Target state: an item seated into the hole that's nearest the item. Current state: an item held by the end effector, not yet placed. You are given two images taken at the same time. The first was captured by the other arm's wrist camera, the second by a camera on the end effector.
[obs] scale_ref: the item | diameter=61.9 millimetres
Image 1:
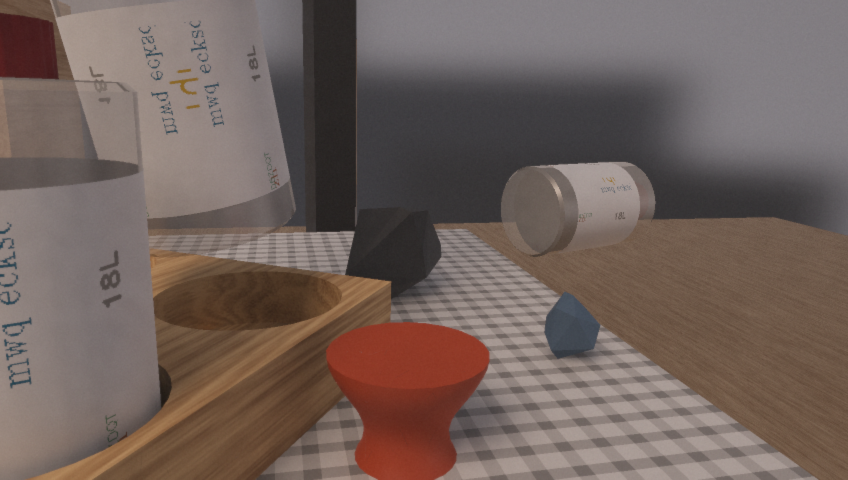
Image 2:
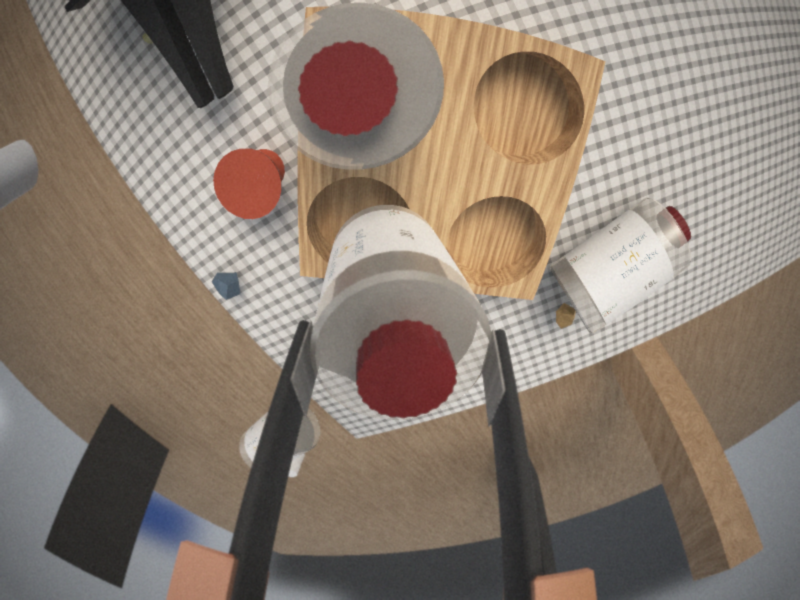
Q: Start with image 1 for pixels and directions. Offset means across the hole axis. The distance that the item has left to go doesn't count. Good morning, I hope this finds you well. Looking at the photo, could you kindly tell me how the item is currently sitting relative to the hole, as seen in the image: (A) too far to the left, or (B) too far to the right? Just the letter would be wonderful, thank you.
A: A
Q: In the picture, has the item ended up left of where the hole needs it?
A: Yes
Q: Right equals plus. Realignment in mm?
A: 11 mm
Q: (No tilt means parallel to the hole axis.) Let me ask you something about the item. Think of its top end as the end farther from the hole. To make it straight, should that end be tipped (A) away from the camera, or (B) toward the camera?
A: A
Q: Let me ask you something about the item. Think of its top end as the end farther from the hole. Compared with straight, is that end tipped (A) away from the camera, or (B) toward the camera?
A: B
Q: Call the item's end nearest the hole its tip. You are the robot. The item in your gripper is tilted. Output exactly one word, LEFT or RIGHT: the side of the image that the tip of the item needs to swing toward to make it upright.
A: LEFT
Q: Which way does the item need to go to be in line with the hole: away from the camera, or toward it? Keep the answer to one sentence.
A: It needs to go toward the camera.
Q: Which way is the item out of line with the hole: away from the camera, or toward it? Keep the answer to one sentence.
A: It is out of line away from the camera.
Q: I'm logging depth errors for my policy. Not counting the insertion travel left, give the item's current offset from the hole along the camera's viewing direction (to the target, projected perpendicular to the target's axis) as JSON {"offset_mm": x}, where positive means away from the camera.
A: {"offset_mm": 15}
